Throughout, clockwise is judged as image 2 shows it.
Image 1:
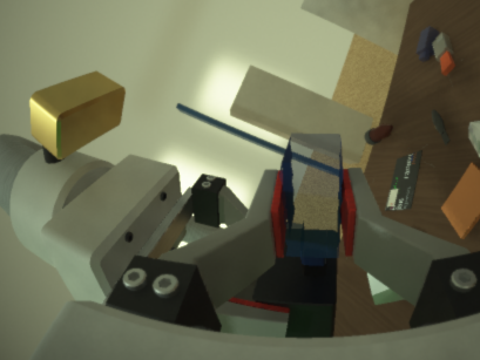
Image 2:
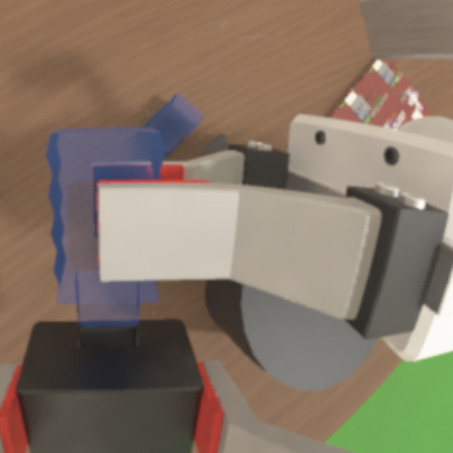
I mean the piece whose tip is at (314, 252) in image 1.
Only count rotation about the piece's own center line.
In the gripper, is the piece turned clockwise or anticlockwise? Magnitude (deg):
4° clockwise
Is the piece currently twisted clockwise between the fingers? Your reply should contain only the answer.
yes
